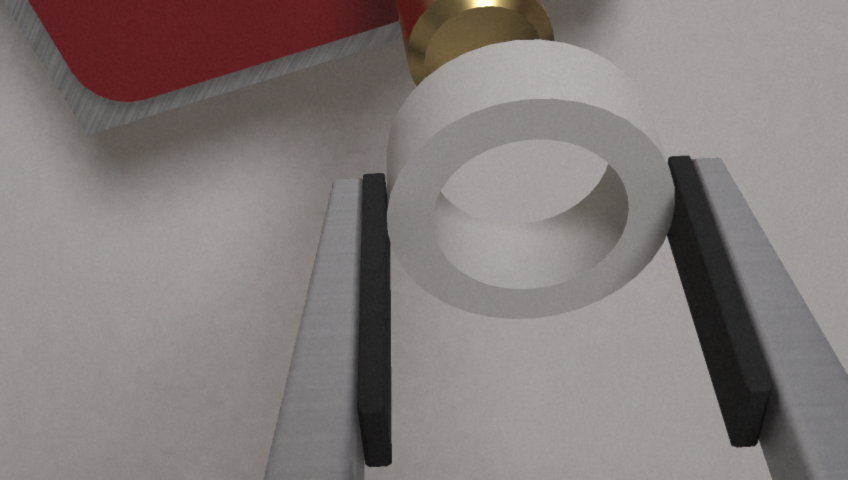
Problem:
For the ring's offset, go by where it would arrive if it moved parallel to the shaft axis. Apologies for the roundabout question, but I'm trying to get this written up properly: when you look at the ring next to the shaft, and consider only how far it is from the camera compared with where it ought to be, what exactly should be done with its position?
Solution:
Move it closer to the camera
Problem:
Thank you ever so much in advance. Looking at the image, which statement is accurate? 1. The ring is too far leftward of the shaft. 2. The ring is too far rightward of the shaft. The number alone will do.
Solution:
2
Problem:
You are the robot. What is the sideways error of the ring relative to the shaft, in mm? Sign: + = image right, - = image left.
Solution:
+0.9 mm
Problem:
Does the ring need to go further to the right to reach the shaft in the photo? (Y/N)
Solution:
N
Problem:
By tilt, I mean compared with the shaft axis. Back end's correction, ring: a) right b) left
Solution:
a
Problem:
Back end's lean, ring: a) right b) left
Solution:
b
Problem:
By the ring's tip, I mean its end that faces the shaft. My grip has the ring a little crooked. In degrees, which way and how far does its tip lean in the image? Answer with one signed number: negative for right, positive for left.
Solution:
-5°
